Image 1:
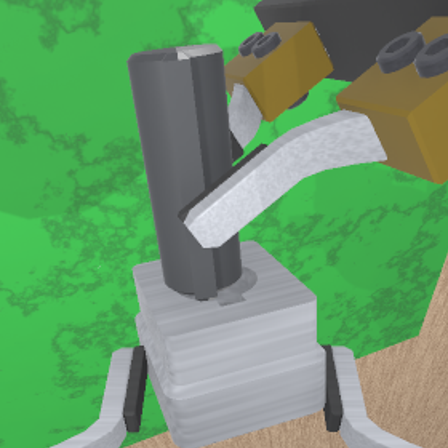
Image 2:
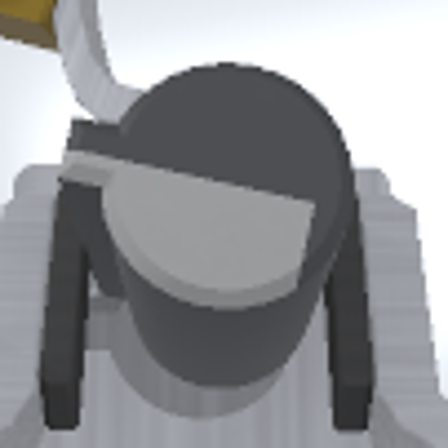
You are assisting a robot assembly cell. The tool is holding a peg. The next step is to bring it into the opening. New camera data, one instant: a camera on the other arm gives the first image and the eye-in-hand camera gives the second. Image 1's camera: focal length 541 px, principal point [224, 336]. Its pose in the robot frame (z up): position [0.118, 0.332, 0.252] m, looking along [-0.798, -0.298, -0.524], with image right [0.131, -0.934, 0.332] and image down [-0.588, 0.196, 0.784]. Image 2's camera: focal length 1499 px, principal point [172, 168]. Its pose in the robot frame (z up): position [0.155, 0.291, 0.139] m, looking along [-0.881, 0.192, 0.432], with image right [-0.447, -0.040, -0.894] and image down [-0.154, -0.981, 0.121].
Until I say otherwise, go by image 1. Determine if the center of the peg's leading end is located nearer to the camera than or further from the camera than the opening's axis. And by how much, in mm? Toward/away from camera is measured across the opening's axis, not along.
1.1 mm further
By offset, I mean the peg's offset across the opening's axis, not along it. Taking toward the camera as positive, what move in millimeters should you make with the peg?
1.1 mm
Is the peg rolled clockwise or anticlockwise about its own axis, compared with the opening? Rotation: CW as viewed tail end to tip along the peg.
Clockwise
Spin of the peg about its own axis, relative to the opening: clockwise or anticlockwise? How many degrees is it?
13 degrees clockwise
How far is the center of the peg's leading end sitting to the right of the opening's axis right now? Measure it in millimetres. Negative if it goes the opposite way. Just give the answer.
-2.2
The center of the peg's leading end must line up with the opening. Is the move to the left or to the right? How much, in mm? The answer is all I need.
2.2 mm right
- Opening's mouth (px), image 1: [216, 281]
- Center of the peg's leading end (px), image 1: [203, 279]
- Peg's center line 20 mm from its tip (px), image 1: [189, 171]
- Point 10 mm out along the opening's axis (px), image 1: [210, 229]
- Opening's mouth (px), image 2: [200, 323]
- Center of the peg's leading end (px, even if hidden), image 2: [220, 300]
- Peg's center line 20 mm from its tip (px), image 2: [223, 247]
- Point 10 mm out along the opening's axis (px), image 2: [200, 301]
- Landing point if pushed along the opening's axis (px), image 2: [220, 300]
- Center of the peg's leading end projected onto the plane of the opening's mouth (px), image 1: [203, 280]
